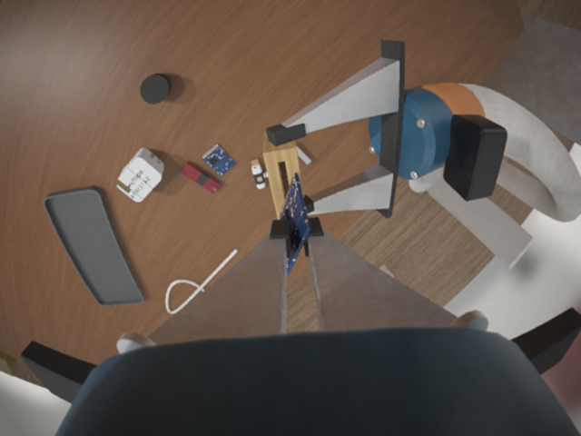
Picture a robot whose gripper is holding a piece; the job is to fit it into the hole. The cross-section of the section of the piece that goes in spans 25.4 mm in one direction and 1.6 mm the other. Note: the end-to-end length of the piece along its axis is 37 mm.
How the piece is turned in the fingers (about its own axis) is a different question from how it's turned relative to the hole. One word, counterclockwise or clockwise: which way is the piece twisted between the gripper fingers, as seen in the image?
clockwise
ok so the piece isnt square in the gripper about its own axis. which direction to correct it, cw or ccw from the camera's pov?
ccw
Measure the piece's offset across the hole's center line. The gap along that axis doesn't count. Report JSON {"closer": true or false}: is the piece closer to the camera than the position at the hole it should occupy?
{"closer": false}
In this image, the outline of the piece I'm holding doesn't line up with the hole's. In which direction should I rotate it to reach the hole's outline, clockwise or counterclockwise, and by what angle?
Counterclockwise, 25°.
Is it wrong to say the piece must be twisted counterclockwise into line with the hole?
No
